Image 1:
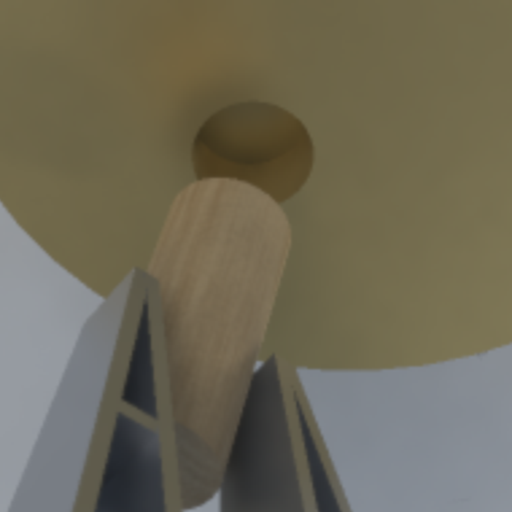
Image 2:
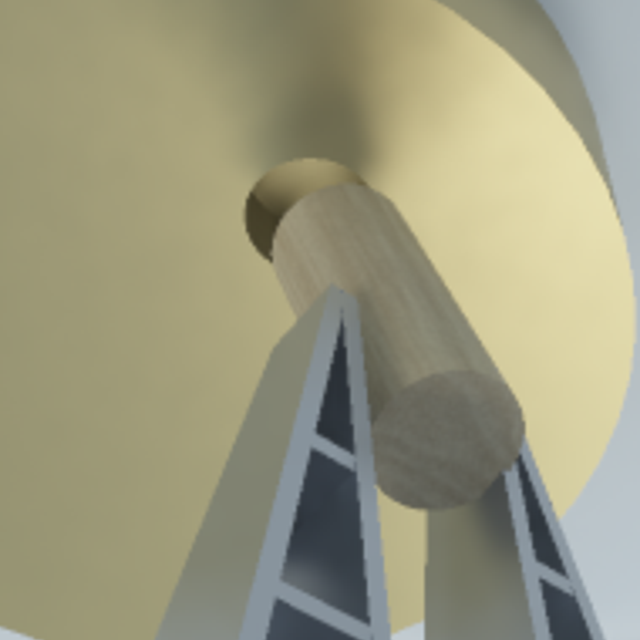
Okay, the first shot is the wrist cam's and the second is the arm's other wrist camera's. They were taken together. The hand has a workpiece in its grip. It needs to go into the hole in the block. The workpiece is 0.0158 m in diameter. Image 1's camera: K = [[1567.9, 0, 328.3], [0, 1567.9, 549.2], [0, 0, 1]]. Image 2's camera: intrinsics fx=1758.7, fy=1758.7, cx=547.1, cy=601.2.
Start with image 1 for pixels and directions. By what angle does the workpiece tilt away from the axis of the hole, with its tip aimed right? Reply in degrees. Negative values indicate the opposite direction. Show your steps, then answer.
Tip at x=229, y=229
30 mm back along its center line: x=175, y=394
If it were straight, that would be at x=236, y=380
The difference has a component of 62.9 px left
At about 8.8 px/mm, that's 62.9 / 8.8 = 7.1 mm
Its rear end leans asin(7.1 / 30) = 14° that way, so its tip points right
Answer: 14

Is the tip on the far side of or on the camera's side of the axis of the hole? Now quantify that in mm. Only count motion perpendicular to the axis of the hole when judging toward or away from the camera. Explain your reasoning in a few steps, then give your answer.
Image 1: tip at x=229, y=229, hole at x=252, y=156
Image 2: tip at x=341, y=249, hole at x=312, y=219
Let g be the gap along the axis, d the offset away from image 1's camera, and s the offset to the right in image 1
s ≈ -3.5 mm
In image 1 it looks 8.7 mm out along the axis: 0.52 g + 0.85 d + 0.01 s = 8.7
In image 2 it looks 3.2 mm out along the axis: 0.52 g - 0.85 d + 0.08 s = 3.2
Solving: g = 11.7 mm, d = 3.1 mm
Answer: 3.1 mm to the far side

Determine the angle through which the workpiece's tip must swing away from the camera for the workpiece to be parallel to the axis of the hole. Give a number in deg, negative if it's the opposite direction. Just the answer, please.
5

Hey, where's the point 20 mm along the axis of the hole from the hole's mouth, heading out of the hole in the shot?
x=258, y=245

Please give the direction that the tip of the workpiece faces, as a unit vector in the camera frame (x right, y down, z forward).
[0.17, -0.76, 0.63]

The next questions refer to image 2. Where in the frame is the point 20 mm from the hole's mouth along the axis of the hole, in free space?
x=313, y=316

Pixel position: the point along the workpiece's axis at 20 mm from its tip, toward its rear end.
x=388, y=335

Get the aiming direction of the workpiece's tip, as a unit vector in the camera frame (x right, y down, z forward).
[-0.33, -0.60, 0.73]

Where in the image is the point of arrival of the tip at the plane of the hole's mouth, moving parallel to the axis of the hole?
x=339, y=194

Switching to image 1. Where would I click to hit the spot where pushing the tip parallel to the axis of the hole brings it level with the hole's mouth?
x=227, y=178

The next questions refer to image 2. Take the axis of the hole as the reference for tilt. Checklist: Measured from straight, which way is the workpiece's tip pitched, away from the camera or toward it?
The tip is pitched 6° away from the camera.

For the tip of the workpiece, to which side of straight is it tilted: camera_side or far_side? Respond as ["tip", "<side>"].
["tip", "far_side"]

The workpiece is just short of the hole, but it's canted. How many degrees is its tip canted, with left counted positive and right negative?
+13°

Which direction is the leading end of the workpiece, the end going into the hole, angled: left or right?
left
